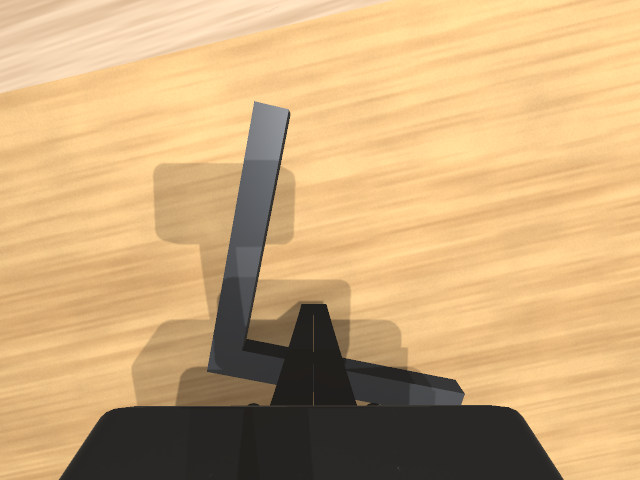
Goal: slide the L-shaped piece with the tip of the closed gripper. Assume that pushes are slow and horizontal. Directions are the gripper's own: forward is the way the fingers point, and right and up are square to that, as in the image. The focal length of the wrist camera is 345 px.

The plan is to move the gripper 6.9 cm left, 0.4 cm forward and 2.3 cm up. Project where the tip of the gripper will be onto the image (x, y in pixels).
(173, 270)

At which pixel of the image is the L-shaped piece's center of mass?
(298, 311)

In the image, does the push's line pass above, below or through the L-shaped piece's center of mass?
Through it

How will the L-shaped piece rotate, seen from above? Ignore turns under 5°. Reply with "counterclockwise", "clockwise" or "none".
none

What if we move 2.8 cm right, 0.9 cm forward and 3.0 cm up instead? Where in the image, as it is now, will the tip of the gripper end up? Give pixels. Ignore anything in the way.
(370, 252)
